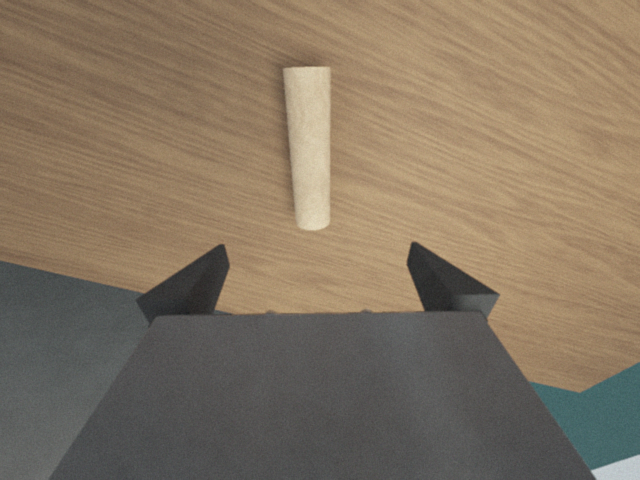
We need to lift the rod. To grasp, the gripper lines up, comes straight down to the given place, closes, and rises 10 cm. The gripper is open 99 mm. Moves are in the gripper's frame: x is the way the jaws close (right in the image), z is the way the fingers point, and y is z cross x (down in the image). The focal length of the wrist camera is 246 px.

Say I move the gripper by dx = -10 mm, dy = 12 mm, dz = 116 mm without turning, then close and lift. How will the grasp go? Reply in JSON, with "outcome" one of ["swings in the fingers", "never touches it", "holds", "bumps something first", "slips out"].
{"outcome": "holds"}

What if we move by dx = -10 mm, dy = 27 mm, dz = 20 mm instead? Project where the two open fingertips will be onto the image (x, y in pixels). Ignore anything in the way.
(230, 269) and (376, 267)

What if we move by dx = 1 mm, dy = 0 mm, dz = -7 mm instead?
(226, 263) and (415, 260)

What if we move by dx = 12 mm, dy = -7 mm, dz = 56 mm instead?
(265, 200) and (403, 198)

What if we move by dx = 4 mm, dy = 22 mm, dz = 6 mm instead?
(245, 277) and (405, 275)

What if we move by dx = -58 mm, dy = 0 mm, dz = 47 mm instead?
(164, 215) and (305, 213)

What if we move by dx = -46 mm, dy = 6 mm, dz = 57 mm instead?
(190, 215) and (322, 214)

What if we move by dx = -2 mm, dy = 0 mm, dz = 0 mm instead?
(223, 255) and (404, 252)

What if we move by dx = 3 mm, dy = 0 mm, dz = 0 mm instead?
(232, 254) and (413, 252)
